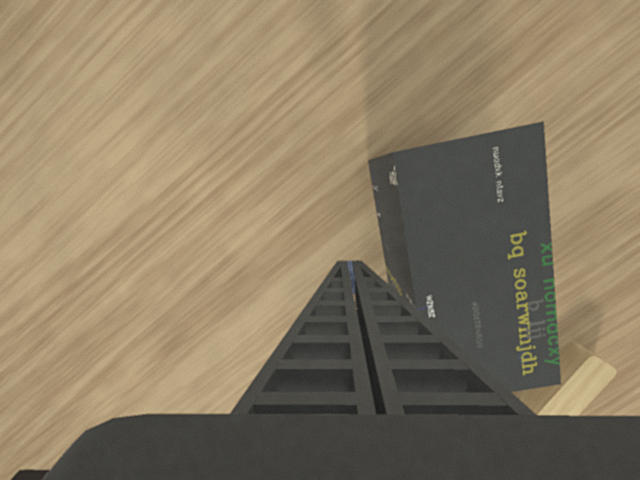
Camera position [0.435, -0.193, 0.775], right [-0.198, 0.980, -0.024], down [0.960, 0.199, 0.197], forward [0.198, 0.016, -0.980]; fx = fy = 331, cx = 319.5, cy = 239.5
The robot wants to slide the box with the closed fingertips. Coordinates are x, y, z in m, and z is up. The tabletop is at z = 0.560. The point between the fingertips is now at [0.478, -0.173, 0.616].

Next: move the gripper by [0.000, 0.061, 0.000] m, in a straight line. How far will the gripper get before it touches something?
About 0.013 m

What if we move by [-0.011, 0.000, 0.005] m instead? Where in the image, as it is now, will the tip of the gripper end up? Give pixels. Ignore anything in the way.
[354, 248]

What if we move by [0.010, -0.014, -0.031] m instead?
[318, 262]
